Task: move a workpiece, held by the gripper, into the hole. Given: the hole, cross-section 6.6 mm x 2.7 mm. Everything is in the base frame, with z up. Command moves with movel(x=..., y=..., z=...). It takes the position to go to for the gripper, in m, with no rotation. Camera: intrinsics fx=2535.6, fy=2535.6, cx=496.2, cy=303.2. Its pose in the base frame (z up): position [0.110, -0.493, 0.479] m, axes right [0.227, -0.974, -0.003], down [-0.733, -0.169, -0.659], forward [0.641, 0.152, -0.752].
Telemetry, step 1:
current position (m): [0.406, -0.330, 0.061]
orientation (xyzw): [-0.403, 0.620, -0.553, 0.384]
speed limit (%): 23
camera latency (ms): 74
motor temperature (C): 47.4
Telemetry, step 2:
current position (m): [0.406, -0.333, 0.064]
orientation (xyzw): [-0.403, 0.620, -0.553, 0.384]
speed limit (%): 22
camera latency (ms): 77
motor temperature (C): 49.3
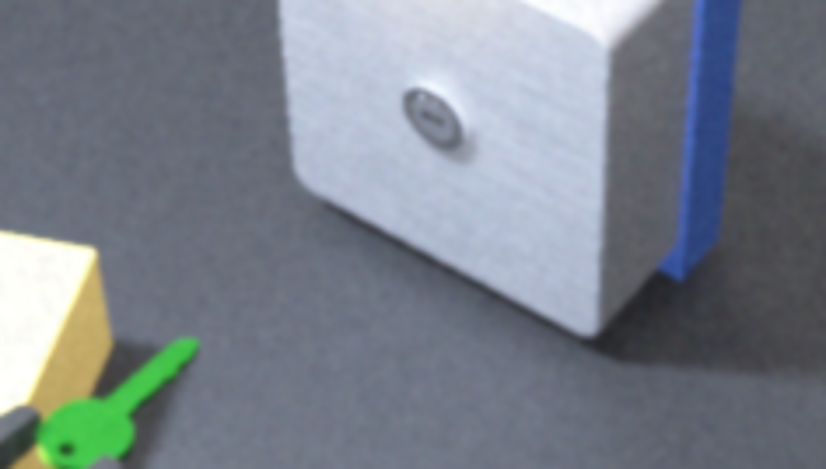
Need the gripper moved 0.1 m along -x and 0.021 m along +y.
movel(x=0.306, y=-0.312, z=0.064)
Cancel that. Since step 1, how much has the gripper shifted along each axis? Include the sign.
[0.000, -0.003, 0.003]
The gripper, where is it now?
[0.406, -0.333, 0.064]
